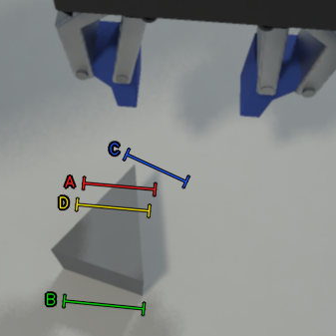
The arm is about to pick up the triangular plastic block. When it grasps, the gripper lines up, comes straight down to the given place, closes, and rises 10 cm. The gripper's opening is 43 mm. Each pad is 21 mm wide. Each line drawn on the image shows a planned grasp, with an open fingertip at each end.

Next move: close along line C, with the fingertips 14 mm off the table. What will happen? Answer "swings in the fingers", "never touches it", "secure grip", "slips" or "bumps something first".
never touches it
